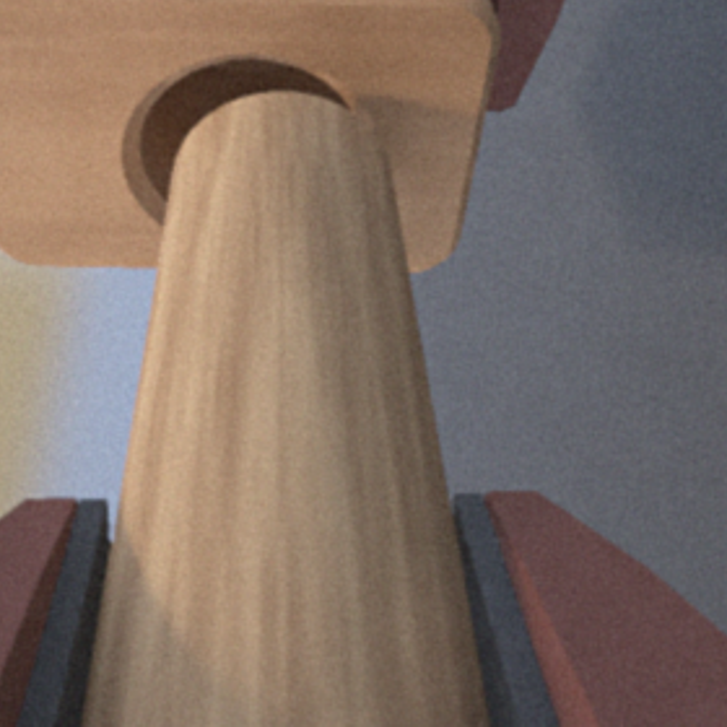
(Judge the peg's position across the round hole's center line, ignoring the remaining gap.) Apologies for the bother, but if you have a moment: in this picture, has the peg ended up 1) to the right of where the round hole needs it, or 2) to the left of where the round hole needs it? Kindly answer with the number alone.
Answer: 1
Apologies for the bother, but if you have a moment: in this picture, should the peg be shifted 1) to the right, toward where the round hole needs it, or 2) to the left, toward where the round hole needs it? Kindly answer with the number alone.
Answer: 2
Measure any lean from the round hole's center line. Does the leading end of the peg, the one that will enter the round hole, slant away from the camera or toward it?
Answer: away
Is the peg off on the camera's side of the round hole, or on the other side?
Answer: the camera's side
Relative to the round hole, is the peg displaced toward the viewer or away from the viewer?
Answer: Toward the viewer
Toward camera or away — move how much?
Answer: 1 mm away from the camera.
